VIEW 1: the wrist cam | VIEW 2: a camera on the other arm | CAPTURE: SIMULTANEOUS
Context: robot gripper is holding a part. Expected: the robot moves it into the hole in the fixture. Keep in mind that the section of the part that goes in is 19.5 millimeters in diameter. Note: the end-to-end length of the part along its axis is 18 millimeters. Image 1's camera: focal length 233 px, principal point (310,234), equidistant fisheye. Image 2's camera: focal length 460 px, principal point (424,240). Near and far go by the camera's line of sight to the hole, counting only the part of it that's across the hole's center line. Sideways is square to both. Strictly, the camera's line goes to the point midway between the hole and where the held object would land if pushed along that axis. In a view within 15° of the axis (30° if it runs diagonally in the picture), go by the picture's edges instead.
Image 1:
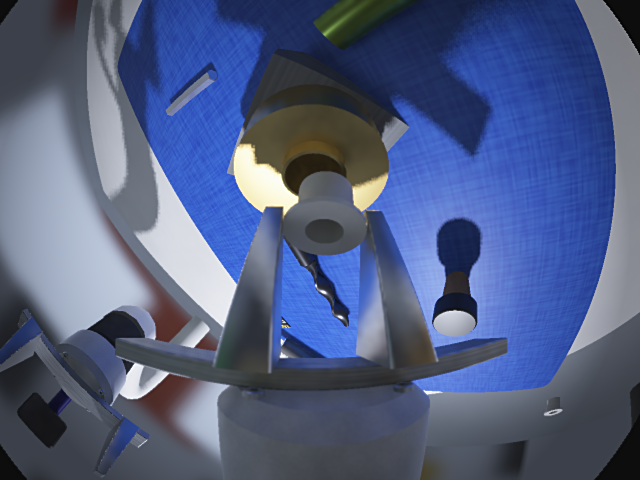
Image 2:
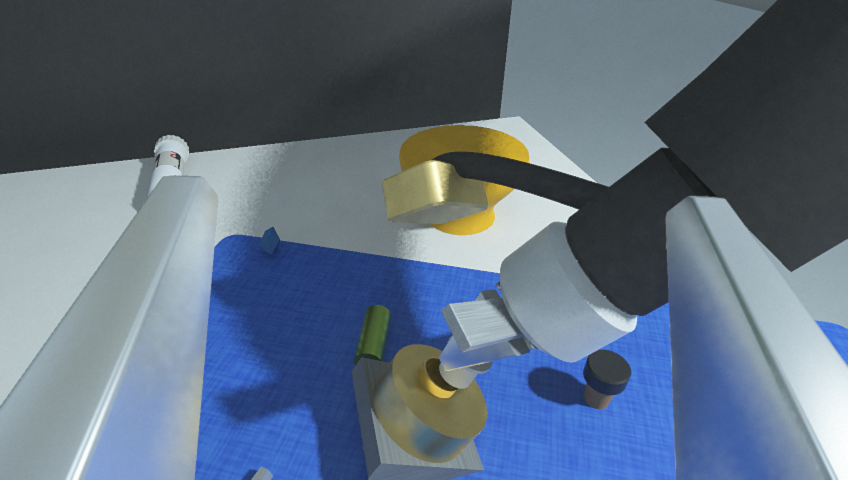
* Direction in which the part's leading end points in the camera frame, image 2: [-0.44, 0.78, 0.44]
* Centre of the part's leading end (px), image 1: (326,192)
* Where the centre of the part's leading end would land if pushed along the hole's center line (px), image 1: (325,186)
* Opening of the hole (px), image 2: (441,373)
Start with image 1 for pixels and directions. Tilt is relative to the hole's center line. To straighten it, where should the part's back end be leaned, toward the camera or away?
It should be leaned away from the camera.
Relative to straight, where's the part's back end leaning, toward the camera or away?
It's leaning toward the camera.
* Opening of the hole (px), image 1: (313,177)
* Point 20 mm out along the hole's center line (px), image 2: (461,349)
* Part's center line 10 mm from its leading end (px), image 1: (325,212)
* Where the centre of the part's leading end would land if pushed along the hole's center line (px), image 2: (451,377)
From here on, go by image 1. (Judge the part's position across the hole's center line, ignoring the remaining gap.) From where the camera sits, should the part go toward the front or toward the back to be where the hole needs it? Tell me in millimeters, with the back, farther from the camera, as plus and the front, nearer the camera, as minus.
-4.8 mm
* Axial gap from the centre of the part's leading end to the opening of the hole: 3.4 mm
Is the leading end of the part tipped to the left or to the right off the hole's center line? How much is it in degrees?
4° right
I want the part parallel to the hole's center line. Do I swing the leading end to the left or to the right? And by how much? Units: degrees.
4° left
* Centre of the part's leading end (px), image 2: (454,373)
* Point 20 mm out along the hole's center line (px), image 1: (314,220)
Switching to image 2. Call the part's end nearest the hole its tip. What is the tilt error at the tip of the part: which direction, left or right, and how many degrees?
Right, 4°
